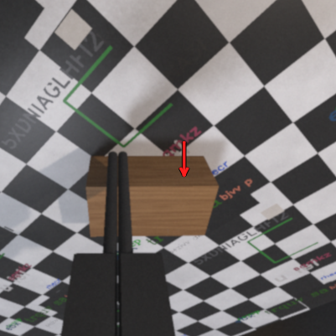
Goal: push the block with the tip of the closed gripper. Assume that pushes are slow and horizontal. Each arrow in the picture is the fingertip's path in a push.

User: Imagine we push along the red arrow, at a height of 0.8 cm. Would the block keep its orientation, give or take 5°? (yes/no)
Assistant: no
